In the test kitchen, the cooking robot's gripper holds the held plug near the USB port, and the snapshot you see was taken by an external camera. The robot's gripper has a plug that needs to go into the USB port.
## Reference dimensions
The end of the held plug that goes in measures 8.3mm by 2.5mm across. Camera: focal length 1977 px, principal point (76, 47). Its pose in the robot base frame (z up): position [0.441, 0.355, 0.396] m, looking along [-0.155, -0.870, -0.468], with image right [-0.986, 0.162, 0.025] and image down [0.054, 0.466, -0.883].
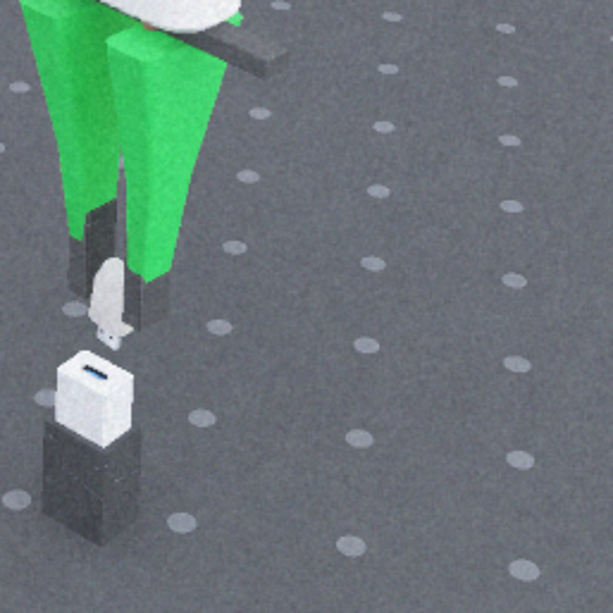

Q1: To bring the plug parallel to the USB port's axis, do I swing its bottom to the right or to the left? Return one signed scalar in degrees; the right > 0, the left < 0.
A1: +5
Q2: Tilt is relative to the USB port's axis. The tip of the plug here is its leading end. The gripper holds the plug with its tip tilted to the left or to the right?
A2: The tip is tilted to the left.
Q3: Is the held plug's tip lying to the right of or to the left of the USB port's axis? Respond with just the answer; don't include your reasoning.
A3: Right
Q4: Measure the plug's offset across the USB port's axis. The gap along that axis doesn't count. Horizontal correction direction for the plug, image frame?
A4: left
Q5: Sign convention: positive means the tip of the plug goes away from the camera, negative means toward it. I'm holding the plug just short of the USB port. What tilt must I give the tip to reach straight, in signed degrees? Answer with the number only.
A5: -4
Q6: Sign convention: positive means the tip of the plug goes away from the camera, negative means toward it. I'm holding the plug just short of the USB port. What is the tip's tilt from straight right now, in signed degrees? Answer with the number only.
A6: 4
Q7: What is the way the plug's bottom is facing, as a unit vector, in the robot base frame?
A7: [0.08, -0.09, -0.99]
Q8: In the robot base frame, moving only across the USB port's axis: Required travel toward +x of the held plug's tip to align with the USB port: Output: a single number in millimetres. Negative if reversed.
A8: +4.6
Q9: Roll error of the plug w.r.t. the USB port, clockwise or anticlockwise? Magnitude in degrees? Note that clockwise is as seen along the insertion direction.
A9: Unclear from this view: somewhere between 12 degrees clockwise and 20 degrees anticlockwise. I'd look again from closer, or from another side.
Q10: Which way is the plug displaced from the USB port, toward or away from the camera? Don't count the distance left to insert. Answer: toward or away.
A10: away
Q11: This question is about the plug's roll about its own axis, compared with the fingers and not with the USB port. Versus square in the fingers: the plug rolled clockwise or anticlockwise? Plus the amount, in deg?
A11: Hard to tell from this view: probably between 11 degrees clockwise and 21 degrees anticlockwise. A closer look or another angle would help.
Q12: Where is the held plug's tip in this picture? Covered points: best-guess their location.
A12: (107, 341)
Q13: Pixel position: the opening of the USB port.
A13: (95, 372)
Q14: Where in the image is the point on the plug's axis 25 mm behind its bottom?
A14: (118, 273)
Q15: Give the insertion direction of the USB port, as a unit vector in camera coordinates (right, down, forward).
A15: [-0.03, 0.88, 0.47]
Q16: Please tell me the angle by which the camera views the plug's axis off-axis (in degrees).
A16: 50 degrees
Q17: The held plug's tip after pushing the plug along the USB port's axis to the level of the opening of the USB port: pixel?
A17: (107, 358)
